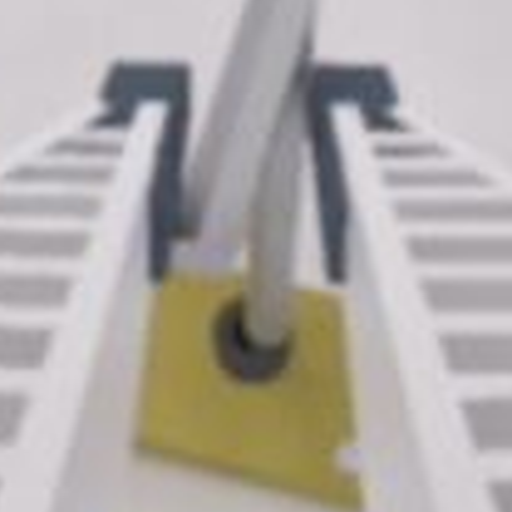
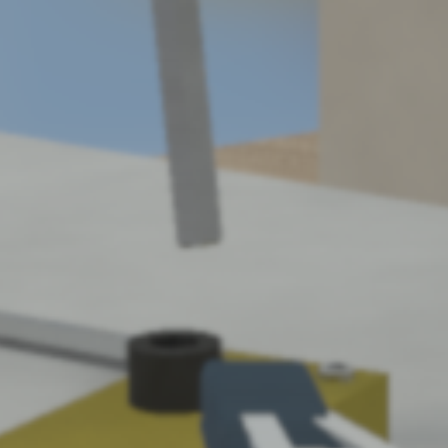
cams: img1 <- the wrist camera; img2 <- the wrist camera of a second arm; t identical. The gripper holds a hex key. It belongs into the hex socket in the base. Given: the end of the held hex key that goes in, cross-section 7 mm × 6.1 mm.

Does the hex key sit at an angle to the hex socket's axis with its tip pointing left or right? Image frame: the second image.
right
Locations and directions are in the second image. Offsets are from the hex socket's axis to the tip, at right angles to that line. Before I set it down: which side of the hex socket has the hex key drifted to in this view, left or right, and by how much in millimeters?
Right, 3.8 millimeters
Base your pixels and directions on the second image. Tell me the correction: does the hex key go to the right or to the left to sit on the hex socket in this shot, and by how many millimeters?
To the left, 3.8 millimeters
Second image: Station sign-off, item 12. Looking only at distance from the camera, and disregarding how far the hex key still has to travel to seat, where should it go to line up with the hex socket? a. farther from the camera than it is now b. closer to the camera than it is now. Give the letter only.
b
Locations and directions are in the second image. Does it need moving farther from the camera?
No.
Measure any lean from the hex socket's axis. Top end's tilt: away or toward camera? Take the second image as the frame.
away
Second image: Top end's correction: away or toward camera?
toward
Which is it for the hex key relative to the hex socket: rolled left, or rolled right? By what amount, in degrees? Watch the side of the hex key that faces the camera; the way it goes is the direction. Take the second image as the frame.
right, 0.5°
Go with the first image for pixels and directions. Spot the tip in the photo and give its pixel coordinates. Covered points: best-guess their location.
(268, 326)
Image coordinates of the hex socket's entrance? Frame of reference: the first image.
(252, 332)
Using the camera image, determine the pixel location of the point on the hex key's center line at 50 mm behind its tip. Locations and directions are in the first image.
(276, 160)
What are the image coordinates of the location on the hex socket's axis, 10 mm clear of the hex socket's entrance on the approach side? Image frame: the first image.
(251, 312)
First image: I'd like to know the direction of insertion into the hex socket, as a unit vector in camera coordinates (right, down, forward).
[0.02, 0.48, 0.88]
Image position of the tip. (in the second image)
(200, 243)
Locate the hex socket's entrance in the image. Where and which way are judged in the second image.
(174, 341)
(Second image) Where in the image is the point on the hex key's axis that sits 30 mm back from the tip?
(176, 16)
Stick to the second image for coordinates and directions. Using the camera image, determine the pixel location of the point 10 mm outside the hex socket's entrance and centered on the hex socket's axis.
(172, 269)
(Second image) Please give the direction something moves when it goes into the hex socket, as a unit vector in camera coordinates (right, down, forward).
[0.04, 0.96, 0.27]
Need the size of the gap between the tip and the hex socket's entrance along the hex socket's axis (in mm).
13.1 mm
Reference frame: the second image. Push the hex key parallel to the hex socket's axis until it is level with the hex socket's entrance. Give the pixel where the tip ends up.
(202, 338)
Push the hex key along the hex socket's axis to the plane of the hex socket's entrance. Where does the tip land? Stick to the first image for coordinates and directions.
(268, 351)
